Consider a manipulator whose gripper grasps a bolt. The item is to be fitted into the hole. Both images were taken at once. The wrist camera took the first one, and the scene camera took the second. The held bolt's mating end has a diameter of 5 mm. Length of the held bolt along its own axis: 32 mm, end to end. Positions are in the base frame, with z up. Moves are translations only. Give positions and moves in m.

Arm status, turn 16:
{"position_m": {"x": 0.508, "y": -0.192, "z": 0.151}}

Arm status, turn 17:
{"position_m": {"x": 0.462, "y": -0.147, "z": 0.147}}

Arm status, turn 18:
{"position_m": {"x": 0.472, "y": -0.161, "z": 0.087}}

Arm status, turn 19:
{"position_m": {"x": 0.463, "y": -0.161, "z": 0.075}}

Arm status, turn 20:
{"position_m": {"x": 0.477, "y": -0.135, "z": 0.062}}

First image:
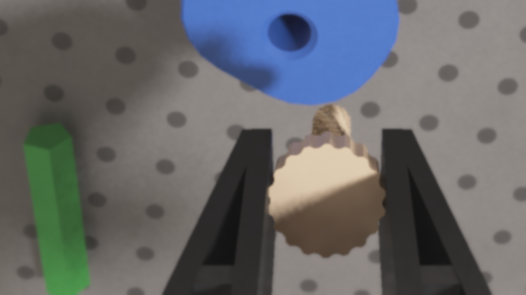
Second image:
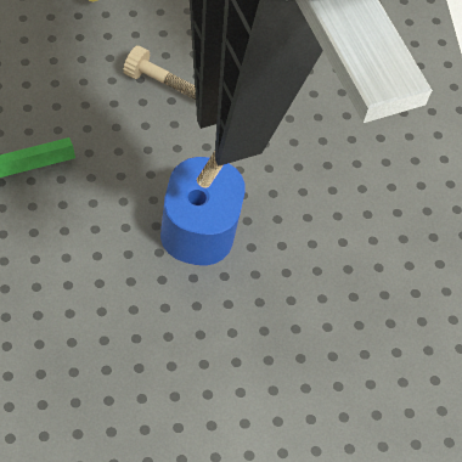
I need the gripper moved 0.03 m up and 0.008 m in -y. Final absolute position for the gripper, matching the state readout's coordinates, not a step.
{"x": 0.477, "y": -0.143, "z": 0.092}
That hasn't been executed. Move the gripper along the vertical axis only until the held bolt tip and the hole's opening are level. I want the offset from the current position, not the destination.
{"x": 0.000, "y": 0.000, "z": -0.019}
